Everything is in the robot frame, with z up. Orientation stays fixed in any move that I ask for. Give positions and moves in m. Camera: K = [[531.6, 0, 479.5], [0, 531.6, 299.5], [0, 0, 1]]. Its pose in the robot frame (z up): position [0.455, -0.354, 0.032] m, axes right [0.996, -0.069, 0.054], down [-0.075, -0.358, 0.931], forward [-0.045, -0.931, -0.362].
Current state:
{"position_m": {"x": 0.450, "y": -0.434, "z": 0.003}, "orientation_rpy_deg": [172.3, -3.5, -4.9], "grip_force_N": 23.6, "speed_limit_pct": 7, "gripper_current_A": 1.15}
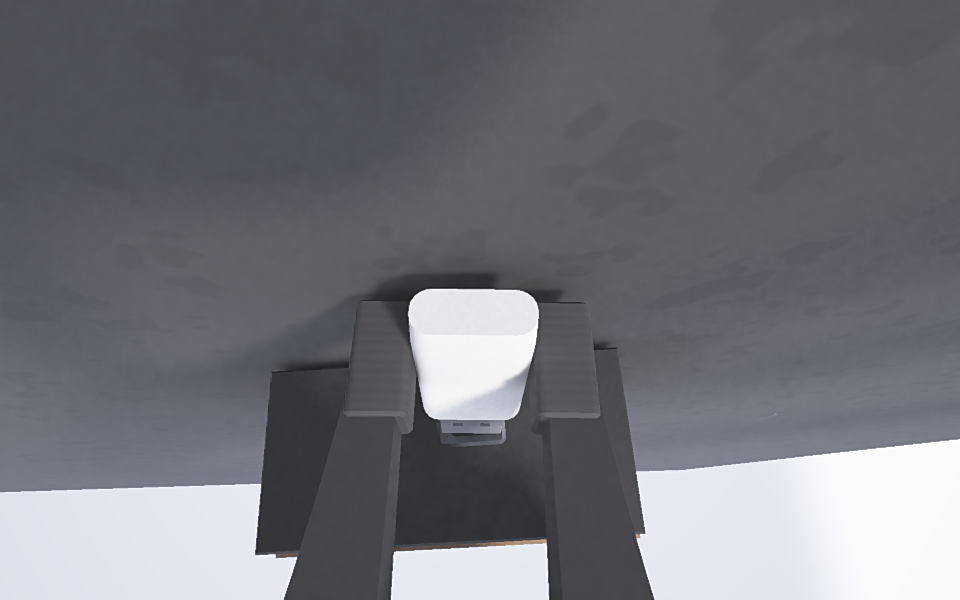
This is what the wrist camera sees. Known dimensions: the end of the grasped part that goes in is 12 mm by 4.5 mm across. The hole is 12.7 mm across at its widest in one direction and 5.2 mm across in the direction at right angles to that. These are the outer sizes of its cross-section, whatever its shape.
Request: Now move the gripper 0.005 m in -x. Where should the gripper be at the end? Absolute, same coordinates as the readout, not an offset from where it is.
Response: {"x": 0.445, "y": -0.434, "z": 0.003}
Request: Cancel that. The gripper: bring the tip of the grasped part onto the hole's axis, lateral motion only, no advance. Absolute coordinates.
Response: {"x": 0.450, "y": -0.434, "z": 0.004}
